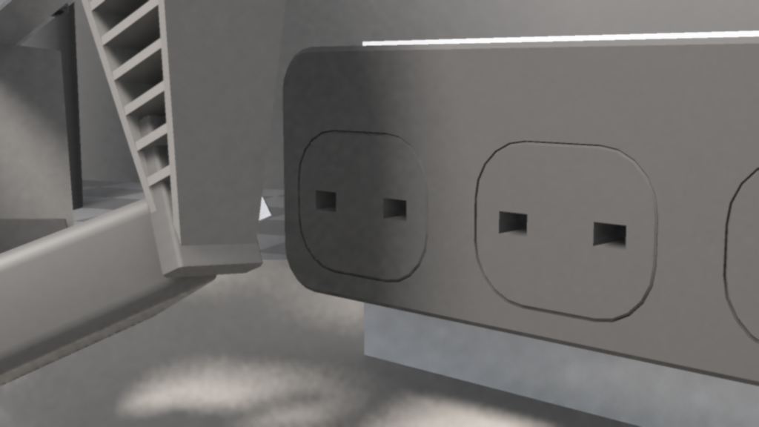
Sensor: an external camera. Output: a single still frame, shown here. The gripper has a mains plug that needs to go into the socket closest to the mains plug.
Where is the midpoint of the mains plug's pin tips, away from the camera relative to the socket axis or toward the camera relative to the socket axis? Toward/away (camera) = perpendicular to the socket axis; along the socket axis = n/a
away
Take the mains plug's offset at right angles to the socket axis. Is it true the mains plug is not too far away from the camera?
No
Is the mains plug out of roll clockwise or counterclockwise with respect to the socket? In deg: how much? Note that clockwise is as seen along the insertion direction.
counterclockwise, 24 deg
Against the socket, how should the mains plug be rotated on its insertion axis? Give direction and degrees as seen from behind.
Clockwise 24°
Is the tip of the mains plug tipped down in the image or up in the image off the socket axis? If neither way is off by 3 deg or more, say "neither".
up
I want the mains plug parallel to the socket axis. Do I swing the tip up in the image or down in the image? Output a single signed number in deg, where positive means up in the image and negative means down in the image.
-14
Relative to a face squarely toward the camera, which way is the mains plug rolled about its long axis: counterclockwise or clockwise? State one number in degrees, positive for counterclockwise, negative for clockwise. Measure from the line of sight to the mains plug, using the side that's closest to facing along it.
5
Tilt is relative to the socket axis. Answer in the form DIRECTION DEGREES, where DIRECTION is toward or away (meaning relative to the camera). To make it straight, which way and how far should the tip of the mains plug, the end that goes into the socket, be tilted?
away 12
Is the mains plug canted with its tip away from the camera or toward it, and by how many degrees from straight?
Tip toward the camera, 12°
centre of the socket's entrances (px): (359,205)
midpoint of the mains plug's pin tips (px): (242,223)
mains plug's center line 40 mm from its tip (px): (61,299)
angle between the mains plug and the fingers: 105 deg
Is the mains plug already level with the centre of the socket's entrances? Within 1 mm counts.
no
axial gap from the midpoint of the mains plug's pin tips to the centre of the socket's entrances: 33 mm
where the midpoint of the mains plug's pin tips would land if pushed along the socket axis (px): (355,207)
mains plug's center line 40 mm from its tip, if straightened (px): (66,247)
